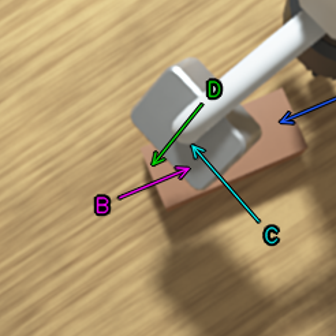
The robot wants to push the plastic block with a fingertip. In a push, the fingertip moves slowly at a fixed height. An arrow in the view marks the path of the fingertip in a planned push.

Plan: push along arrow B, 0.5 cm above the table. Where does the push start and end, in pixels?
From [119, 197] to [188, 168]

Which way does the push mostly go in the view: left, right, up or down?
right

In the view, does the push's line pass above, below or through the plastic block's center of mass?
Through it

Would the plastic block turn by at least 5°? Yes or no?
No
